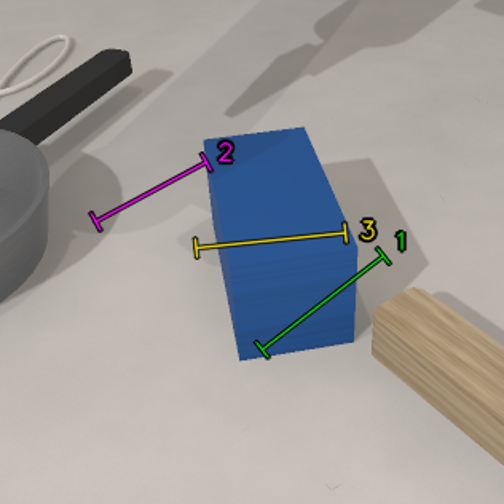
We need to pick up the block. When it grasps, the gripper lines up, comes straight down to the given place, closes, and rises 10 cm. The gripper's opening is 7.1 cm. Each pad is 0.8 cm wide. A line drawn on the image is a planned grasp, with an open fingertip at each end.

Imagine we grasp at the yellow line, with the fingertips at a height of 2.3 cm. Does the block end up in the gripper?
Yes
